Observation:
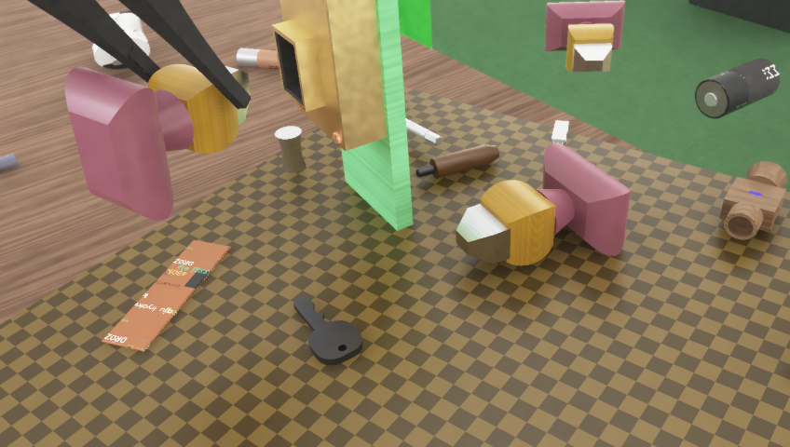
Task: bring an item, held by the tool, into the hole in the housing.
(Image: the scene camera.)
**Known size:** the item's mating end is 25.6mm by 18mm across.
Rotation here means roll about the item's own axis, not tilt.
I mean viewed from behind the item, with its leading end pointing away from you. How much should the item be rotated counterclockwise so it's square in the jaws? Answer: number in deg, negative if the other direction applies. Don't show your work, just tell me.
+13.7
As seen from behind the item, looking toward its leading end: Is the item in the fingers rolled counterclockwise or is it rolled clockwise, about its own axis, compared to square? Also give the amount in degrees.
13.7 degrees clockwise
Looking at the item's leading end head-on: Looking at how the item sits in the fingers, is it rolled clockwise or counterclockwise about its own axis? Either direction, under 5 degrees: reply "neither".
counterclockwise
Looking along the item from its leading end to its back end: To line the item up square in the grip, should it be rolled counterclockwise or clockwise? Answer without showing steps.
clockwise
